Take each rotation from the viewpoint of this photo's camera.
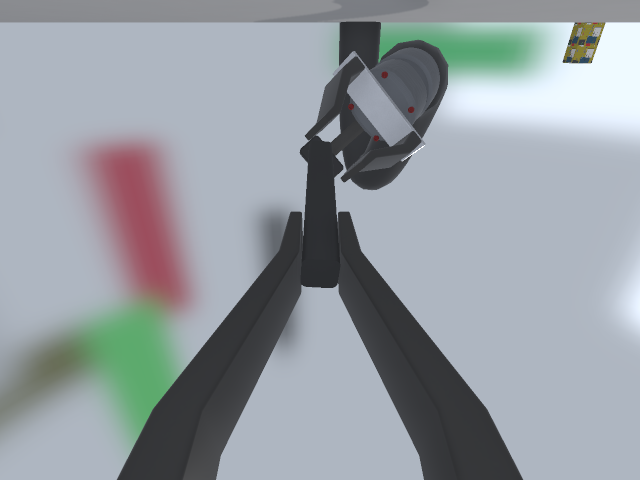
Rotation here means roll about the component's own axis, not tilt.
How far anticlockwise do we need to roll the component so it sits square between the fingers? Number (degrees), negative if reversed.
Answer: 5
